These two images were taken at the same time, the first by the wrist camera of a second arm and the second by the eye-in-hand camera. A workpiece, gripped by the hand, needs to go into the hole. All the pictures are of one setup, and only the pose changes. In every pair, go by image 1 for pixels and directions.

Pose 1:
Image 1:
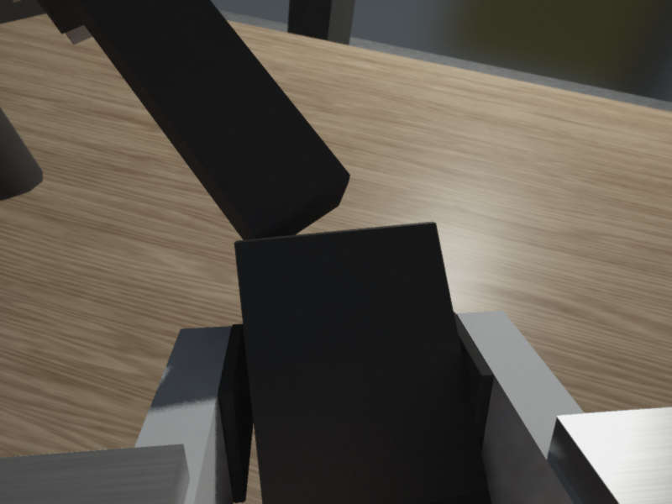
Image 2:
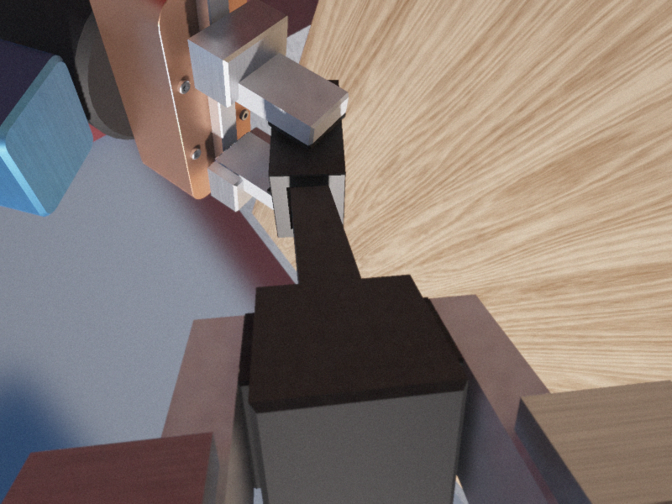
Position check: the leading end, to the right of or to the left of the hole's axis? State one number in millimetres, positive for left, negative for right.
+3.4

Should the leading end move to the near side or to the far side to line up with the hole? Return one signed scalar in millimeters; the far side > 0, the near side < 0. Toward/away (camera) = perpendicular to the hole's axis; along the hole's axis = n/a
-0.1

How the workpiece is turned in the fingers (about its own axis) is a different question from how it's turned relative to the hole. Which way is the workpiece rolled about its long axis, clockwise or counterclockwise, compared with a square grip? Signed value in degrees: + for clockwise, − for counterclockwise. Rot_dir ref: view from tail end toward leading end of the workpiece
0

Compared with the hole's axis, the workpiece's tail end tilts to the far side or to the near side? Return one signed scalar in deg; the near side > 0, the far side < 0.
+1

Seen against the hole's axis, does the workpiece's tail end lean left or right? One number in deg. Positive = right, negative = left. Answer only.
-29
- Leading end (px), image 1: [304, 220]

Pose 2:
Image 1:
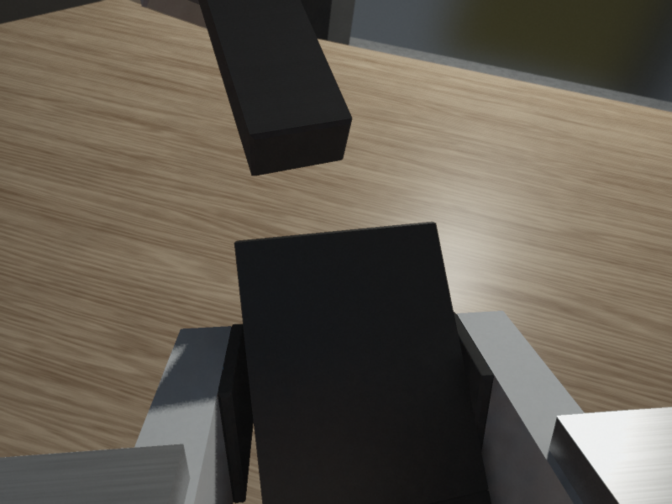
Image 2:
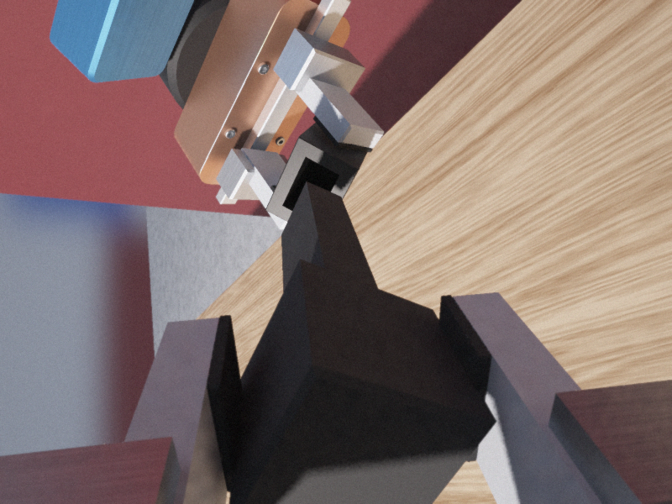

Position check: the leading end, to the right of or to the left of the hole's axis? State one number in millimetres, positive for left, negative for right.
+2.0

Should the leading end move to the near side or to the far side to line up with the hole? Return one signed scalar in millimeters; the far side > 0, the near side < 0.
-4.8

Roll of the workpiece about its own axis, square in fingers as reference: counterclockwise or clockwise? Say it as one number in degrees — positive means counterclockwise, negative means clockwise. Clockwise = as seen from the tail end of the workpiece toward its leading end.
-28

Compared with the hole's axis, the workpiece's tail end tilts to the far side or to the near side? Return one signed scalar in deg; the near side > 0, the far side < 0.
-13

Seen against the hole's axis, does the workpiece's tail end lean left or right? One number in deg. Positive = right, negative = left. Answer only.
-10
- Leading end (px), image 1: [301, 150]
